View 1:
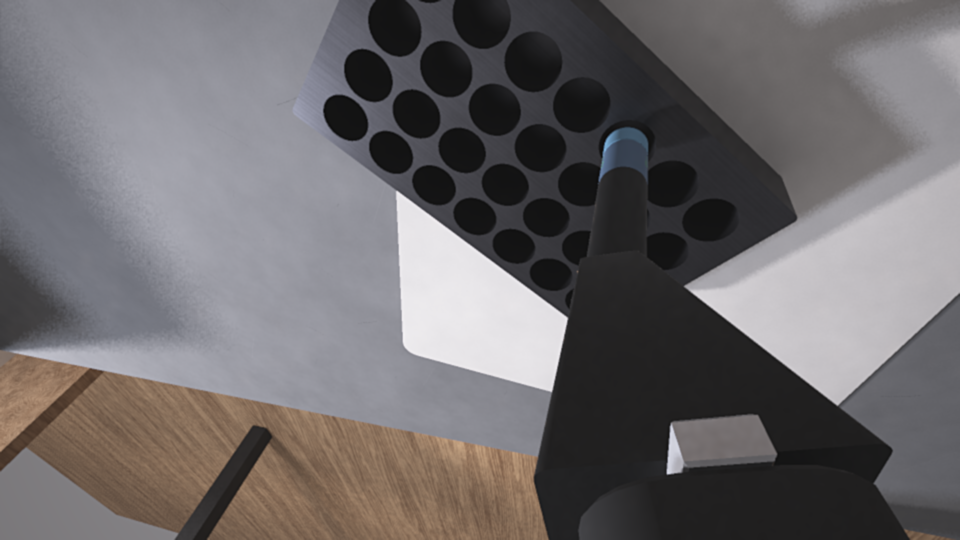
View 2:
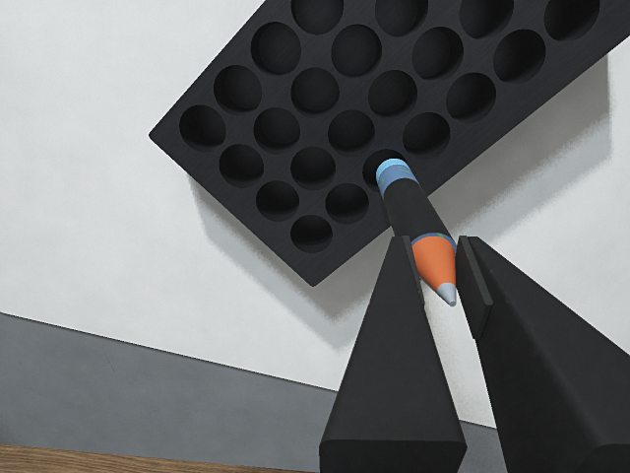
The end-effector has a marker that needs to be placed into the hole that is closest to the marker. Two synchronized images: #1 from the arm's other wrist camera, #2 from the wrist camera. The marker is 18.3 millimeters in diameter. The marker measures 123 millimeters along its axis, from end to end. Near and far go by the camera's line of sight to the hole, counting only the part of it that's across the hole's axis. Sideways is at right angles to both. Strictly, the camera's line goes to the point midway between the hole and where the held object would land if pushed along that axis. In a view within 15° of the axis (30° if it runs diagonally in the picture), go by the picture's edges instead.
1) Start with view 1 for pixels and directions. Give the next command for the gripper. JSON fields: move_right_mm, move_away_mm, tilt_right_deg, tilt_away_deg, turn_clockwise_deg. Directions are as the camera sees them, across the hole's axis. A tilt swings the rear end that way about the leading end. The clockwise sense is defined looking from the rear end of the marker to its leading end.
{"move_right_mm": 0.4, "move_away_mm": 3.2, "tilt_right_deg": 0, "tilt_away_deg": 0, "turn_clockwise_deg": 0}
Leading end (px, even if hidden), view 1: (626, 146)
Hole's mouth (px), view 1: (626, 146)
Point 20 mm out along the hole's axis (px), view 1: (625, 168)
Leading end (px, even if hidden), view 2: (392, 174)
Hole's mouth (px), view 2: (385, 171)
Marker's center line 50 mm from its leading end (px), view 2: (408, 208)
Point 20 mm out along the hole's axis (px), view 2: (389, 182)
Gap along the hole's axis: 6 mm
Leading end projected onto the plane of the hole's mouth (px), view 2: (391, 171)
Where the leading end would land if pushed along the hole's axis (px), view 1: (626, 139)
